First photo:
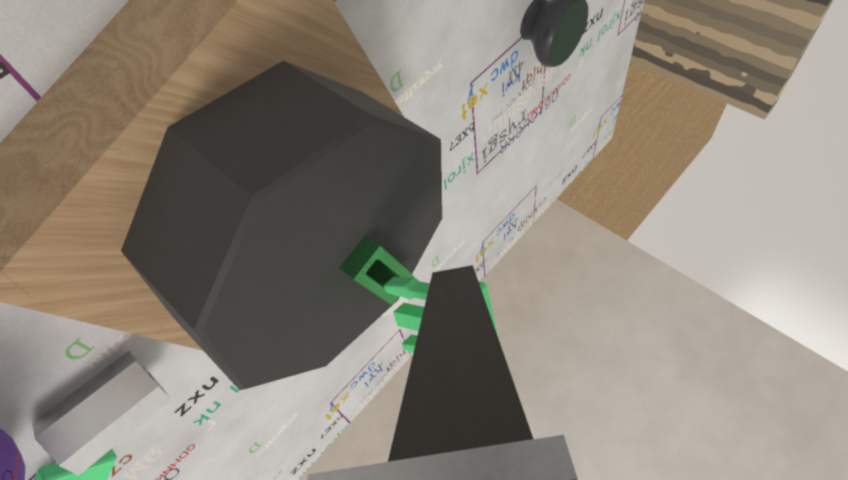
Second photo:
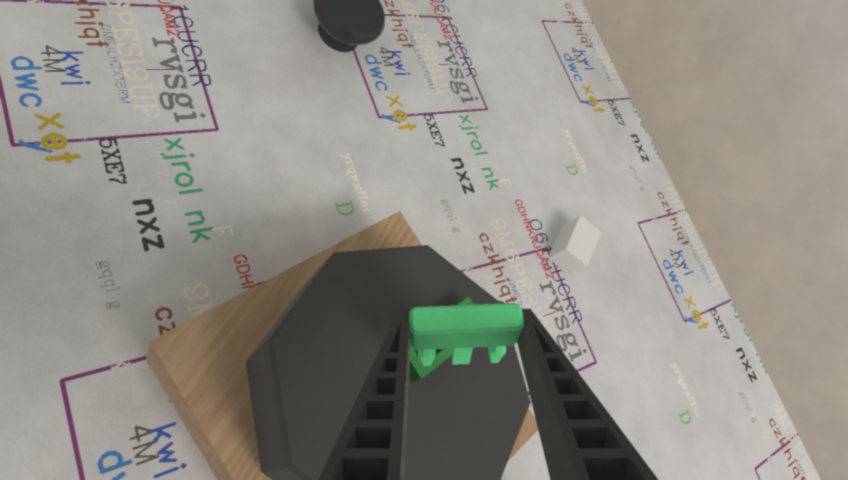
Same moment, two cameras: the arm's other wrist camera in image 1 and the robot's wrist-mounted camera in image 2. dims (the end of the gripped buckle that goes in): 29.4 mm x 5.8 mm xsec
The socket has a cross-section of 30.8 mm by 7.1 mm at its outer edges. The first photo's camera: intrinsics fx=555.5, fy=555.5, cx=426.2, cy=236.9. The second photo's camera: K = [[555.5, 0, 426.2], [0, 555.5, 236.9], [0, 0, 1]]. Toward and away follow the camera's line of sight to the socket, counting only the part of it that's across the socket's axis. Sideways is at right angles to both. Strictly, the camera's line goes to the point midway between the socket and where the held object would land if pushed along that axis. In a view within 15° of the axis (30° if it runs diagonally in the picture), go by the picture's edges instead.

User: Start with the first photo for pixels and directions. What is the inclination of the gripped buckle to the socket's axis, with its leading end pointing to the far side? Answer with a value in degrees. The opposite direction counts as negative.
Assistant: 18.9

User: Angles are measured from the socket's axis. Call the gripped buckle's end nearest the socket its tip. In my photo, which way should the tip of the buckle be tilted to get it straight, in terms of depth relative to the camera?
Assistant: Toward the camera

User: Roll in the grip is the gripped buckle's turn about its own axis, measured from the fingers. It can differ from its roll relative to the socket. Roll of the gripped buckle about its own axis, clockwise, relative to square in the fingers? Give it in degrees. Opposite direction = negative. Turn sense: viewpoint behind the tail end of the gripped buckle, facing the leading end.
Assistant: -2.7

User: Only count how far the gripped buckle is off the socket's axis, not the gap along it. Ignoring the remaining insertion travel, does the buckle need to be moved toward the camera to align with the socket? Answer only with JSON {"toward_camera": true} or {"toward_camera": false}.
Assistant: {"toward_camera": false}

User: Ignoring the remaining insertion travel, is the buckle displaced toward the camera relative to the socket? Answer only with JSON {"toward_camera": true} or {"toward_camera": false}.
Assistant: {"toward_camera": true}

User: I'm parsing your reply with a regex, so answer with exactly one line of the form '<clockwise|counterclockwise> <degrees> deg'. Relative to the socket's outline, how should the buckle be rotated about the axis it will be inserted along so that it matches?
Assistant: counterclockwise 36.4 deg

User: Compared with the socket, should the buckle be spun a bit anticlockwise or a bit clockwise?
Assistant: anticlockwise

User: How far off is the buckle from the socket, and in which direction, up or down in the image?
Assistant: 7 mm down

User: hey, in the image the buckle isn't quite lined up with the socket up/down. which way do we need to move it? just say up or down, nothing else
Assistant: up
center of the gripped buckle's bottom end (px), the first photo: x=399, y=313
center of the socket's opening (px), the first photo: x=386, y=277
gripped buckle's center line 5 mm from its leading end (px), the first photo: x=410, y=316
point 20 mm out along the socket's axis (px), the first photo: x=426, y=309
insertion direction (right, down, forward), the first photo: [-0.73, -0.52, 0.43]
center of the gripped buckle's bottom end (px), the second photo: x=460, y=356
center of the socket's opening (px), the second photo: x=446, y=335
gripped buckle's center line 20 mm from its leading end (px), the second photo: x=463, y=336
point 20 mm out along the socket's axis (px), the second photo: x=473, y=322
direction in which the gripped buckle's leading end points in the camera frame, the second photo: [0.00, 0.50, 0.87]
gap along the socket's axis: 17 mm
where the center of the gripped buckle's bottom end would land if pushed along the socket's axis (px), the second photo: x=436, y=365
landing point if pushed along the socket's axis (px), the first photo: x=363, y=284

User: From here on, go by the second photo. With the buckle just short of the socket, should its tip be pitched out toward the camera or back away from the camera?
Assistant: Out toward the camera

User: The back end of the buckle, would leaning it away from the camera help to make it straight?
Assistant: Yes
